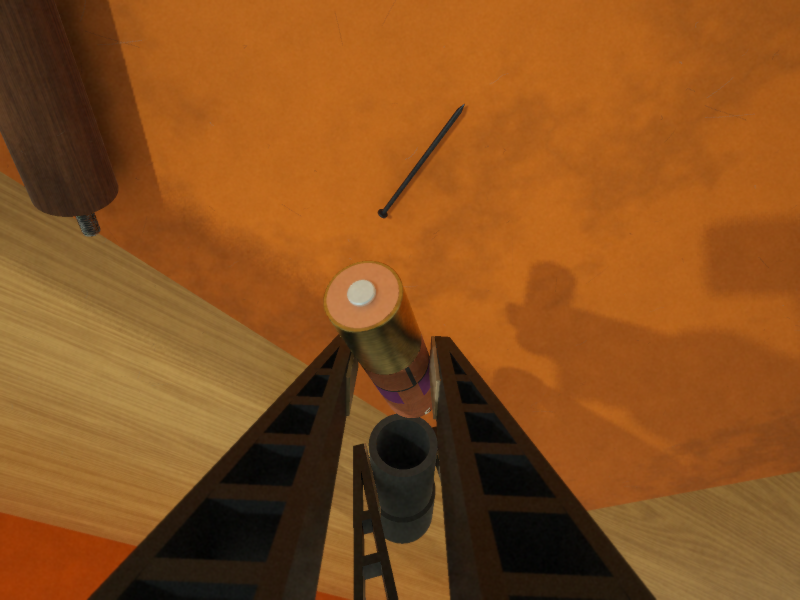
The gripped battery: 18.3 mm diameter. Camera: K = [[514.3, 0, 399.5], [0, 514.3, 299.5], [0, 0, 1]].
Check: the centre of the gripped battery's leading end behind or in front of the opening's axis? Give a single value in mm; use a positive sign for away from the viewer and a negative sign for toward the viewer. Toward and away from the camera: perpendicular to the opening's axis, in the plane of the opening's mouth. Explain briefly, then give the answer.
Leading end at (413, 391), opening at (403, 443)
Gap along the axis ≈ 34.6 mm
Pushed straight in, it lands at (411, 440)
Its miss has a component of 3.3 px away from the viewer
Scale that way ≈ 2.45 px/mm
Offset = 3.3 / 2.45 = 1.3 mm
So: 1.3

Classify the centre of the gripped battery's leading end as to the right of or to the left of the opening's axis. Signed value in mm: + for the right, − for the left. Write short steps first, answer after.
Leading end at (413, 391), opening at (403, 443)
Gap along the axis ≈ 34.6 mm
Pushed straight in, it lands at (411, 440)
Its miss has a component of 8.0 px to the right
Scale that way ≈ 2.65 px/mm
Offset = 8.0 / 2.65 = 3.0 mm
So: 3.0

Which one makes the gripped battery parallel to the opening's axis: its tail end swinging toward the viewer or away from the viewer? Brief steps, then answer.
Leading end at (413, 391)
50 mm back along its center line: (378, 324)
If it were straight, that would be at (417, 285)
The difference has a component of 33.6 px toward the viewer
At about 2.97 px/mm, that's 33.6 / 2.97 = 11.3 mm
Its tail end leans asin(11.3 / 50) = 13° that way, so its leading end points away from the viewer
So: Away

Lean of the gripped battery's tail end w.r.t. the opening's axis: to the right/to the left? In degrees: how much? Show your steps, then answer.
Leading end at (413, 391)
50 mm back along its center line: (378, 324)
If it were straight, that would be at (417, 285)
The difference has a component of 37.6 px to the left
At about 3.98 px/mm, that's 37.6 / 3.98 = 9.4 mm
Its tail end leans asin(9.4 / 50) = 11° that way, so its leading end points to the right
So: 11 degrees left
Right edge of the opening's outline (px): (430, 444)
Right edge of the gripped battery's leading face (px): (440, 390)
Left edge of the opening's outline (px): (376, 442)
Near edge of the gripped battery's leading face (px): (413, 418)
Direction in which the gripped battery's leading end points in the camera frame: [0.19, 0.48, 0.86]
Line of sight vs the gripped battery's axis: 21 degrees
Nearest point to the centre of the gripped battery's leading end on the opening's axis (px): (403, 394)
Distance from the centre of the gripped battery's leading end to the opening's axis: 3.3 mm
